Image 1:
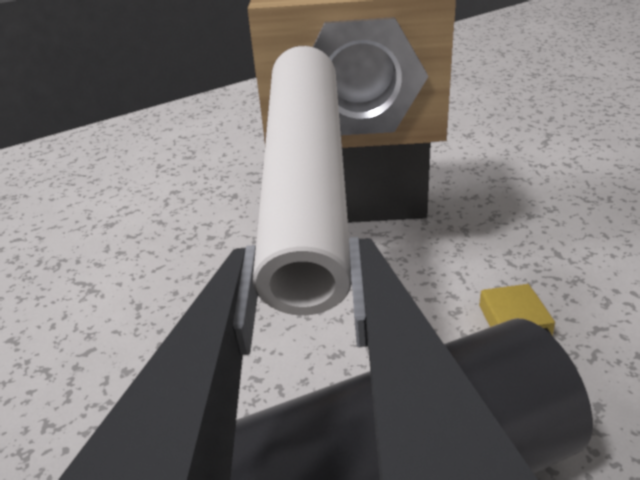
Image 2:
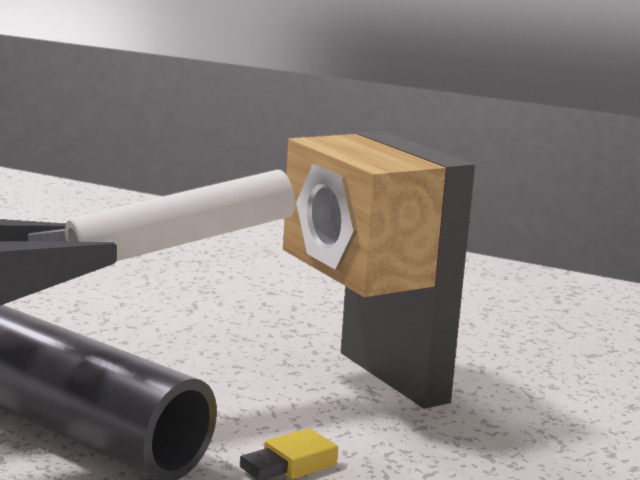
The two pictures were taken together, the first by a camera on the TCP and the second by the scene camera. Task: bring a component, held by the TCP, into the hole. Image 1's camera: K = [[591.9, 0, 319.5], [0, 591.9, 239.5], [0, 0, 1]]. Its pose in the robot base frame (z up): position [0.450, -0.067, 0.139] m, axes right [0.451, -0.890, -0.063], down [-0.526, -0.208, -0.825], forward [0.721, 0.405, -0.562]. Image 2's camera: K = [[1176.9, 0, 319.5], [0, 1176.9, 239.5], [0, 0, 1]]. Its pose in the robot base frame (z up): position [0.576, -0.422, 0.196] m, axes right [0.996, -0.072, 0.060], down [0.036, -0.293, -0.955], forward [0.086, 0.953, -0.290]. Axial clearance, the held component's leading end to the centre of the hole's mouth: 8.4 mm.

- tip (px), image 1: [304, 76]
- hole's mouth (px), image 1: [361, 80]
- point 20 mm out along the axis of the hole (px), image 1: [366, 104]
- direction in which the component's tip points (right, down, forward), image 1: [-0.02, -0.67, 0.74]
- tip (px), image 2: [282, 193]
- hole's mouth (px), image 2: [323, 216]
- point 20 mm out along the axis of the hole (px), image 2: [277, 221]
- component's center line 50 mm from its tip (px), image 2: [164, 222]
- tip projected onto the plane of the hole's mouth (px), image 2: [301, 191]
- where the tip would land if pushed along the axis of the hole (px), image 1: [304, 67]
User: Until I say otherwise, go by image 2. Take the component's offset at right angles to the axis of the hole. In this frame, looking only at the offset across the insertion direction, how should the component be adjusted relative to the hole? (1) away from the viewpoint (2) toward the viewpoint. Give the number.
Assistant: 2
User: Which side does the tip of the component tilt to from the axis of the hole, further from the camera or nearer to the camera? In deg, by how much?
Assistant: nearer, 2 degrees
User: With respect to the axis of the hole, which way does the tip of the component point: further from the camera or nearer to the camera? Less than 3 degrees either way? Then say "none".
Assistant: none
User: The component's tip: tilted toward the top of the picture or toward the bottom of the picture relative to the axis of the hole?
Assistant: up
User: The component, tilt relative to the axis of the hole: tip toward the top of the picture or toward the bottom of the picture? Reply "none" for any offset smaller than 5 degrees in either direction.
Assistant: up
